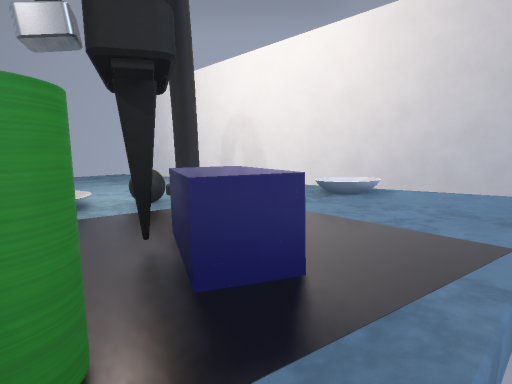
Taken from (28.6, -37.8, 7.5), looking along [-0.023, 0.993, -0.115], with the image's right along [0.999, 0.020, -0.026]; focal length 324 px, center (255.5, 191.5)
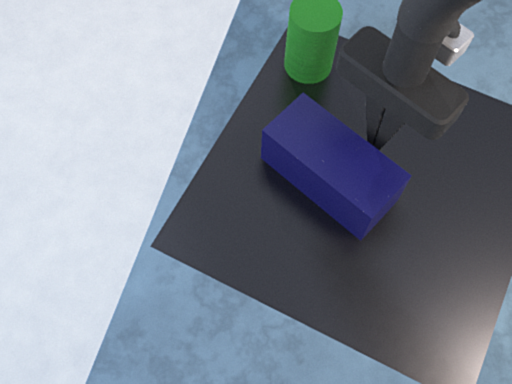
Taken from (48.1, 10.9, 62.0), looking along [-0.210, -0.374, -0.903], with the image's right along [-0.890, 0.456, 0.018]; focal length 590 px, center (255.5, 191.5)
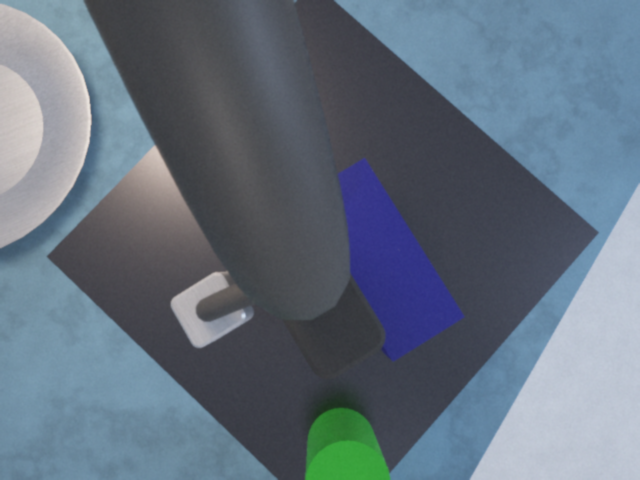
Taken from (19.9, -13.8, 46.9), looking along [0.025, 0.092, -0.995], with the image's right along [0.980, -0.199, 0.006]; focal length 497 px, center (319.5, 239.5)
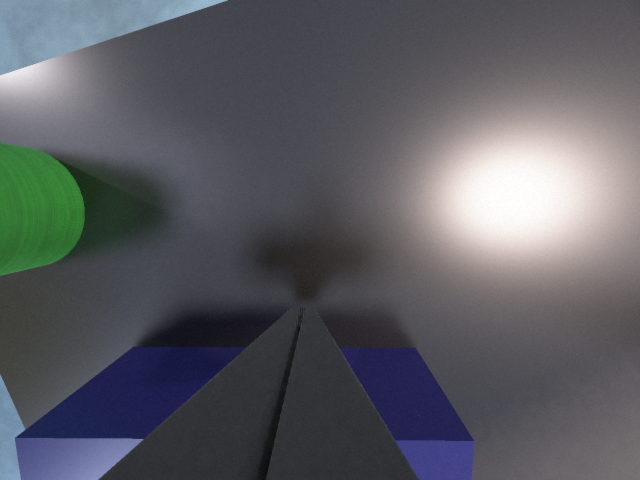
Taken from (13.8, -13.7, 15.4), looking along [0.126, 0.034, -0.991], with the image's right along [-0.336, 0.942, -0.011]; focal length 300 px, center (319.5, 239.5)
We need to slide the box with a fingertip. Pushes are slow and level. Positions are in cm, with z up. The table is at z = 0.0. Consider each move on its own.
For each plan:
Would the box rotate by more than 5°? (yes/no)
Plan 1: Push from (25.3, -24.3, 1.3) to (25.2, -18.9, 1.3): no
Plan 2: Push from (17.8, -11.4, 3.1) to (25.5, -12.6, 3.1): no
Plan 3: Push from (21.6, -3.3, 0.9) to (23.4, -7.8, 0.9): no
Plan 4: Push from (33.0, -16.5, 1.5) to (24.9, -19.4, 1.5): yes
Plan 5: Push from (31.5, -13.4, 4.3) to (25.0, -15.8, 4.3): yes
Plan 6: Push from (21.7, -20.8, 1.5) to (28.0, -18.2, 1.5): yes
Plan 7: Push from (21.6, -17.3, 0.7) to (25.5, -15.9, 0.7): yes
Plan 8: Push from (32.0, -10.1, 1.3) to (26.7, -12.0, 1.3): no
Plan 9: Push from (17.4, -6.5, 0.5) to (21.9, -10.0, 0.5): yes
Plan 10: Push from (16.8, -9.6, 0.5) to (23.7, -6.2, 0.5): yes
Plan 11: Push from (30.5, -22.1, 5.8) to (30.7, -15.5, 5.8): yes
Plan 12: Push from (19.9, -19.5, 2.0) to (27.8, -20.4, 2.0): yes
